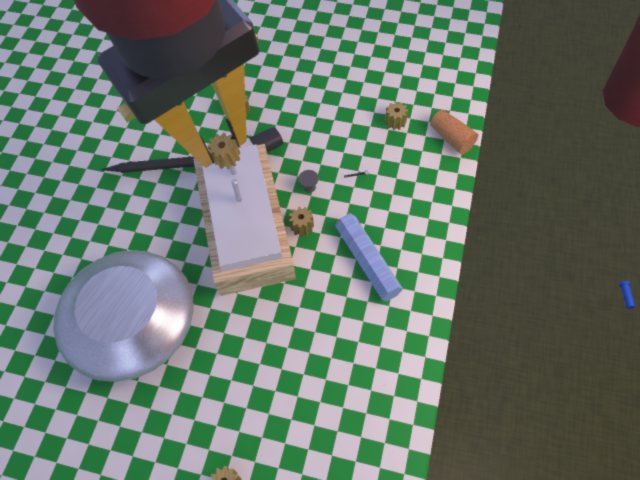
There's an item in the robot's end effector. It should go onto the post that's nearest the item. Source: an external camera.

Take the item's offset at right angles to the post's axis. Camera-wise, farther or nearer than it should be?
Nearer
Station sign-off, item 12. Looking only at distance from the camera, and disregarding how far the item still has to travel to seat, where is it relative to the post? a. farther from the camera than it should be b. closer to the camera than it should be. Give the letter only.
b
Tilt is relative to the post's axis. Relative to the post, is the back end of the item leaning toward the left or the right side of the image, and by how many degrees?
Toward the left side, 5 degrees
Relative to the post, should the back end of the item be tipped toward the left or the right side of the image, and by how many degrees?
Toward the right side, 5 degrees
